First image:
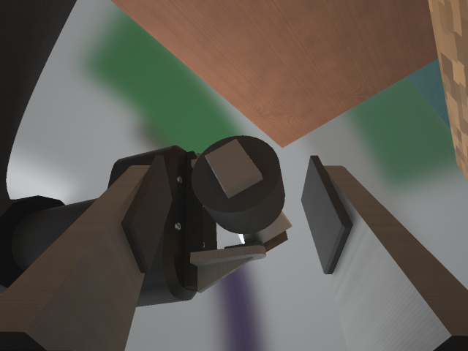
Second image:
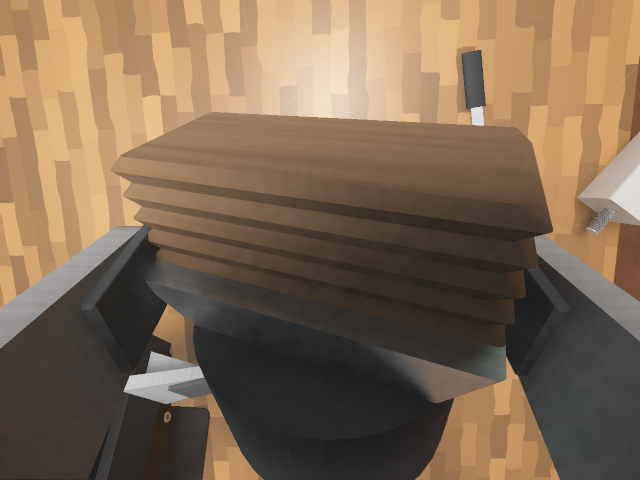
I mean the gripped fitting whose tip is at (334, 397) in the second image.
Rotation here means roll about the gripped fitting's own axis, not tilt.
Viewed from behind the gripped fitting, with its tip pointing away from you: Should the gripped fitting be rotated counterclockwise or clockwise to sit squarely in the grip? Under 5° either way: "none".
counterclockwise

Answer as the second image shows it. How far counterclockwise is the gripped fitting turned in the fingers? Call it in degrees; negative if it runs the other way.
-22

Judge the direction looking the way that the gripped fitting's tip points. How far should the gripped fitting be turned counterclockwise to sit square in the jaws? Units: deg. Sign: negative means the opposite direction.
22
